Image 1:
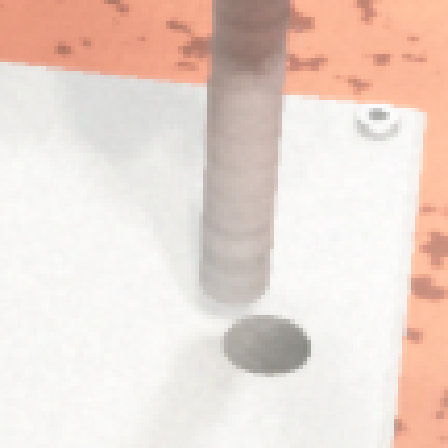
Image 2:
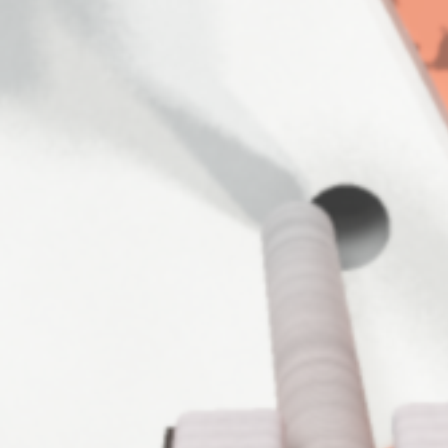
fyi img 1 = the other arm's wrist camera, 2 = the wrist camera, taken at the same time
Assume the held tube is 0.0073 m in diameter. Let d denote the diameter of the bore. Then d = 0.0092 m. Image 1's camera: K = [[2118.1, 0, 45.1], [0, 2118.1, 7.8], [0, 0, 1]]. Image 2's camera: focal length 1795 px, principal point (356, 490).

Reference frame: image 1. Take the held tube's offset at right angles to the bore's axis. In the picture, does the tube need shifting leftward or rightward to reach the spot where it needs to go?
It needs shifting rightward.
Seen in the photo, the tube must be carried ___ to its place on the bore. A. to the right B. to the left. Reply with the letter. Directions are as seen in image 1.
A
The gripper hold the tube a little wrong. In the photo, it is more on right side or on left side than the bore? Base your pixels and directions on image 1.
Left side
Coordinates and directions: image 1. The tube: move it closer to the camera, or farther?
Closer
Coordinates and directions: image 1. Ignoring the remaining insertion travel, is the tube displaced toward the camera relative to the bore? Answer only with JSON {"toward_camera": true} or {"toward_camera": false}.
{"toward_camera": false}
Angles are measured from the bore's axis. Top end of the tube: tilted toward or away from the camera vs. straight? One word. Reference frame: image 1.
toward
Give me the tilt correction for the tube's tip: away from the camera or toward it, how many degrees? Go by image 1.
Toward the camera, 6°
